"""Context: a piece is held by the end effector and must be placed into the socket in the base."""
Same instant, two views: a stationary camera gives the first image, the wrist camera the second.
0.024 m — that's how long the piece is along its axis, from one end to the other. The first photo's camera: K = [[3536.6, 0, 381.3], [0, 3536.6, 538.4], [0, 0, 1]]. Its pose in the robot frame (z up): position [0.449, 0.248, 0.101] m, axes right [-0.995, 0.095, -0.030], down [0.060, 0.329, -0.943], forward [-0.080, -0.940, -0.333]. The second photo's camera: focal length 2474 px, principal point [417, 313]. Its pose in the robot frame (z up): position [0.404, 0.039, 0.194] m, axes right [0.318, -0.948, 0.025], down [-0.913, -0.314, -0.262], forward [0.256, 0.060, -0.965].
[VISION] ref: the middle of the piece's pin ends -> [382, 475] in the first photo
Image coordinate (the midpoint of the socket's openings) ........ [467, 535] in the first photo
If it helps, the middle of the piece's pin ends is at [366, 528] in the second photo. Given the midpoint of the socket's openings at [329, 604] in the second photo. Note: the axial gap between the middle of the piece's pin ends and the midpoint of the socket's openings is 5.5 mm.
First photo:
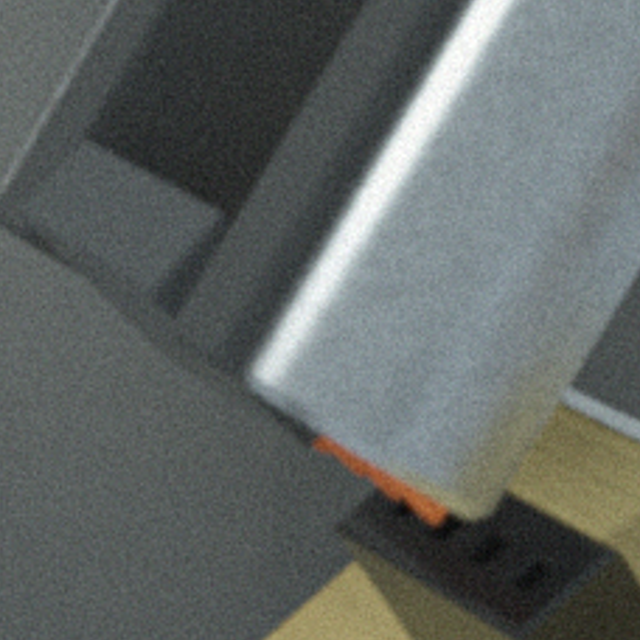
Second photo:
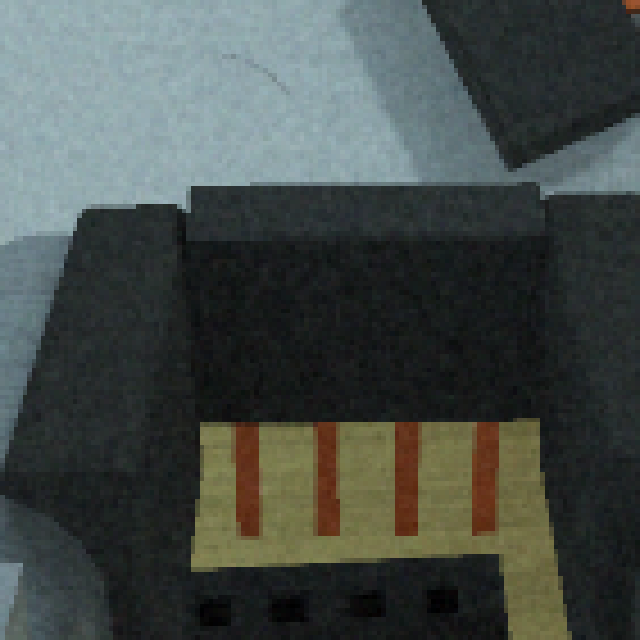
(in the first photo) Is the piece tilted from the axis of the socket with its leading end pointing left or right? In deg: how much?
right, 10°

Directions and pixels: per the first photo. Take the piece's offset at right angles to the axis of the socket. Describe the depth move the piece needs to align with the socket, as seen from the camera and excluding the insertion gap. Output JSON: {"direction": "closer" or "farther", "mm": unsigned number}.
{"direction": "closer", "mm": 2.2}

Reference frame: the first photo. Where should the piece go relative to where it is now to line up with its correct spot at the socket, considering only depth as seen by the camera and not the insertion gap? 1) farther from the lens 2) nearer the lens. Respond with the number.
2

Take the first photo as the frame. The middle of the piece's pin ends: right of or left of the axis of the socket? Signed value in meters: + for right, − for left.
-0.0022

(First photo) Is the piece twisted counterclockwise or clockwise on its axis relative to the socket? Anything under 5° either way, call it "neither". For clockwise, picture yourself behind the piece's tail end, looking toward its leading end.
neither

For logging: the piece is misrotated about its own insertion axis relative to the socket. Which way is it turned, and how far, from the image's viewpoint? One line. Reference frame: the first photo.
clockwise 2 degrees
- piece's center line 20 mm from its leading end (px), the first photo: [165, 262]
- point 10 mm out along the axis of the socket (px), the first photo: [386, 414]
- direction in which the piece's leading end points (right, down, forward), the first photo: [0.62, 0.60, 0.51]
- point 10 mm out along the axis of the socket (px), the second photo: [324, 502]
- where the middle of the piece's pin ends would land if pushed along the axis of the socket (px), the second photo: [368, 583]
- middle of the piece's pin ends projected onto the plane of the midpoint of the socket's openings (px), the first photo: [426, 540]
